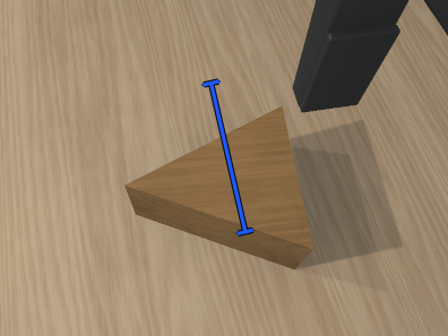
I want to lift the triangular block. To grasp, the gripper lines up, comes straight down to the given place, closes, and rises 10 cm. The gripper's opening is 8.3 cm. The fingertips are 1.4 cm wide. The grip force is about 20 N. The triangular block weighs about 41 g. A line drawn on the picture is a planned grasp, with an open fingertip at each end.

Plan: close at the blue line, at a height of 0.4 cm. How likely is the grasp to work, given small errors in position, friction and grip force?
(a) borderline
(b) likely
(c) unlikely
c
